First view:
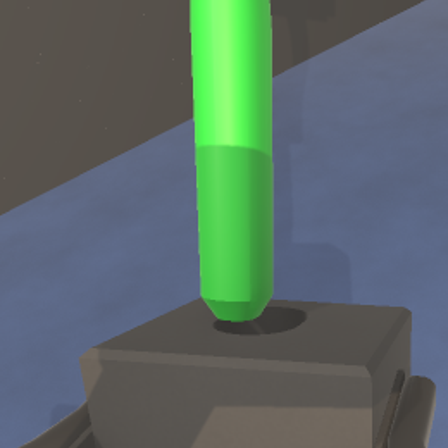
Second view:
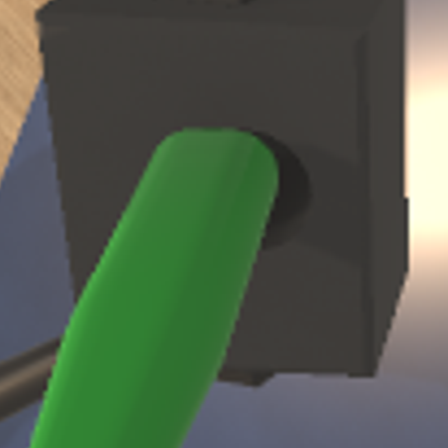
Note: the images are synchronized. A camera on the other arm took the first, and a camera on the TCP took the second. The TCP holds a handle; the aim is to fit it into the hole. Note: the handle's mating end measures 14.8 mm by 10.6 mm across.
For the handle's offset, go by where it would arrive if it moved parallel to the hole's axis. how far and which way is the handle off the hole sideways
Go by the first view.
4.0 mm left
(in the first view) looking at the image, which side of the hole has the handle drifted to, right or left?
left
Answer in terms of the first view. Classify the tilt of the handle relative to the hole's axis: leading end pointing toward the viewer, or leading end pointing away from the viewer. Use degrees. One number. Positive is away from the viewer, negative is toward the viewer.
-3.3
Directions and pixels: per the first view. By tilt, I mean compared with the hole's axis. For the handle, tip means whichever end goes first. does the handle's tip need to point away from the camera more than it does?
yes
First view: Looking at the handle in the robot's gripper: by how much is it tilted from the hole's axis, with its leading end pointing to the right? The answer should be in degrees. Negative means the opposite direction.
-3.6
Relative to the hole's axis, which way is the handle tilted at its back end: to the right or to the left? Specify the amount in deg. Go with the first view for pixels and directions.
Right, 3.6°
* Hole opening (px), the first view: (262, 319)
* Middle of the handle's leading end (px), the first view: (238, 316)
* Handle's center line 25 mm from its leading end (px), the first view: (235, 172)
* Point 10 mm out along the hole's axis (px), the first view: (258, 265)
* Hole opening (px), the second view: (233, 190)
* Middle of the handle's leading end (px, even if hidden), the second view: (221, 160)
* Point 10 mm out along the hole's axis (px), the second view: (214, 220)
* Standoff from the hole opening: 0.7 mm
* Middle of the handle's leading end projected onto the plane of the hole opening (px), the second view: (222, 158)
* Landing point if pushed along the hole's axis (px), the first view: (239, 319)
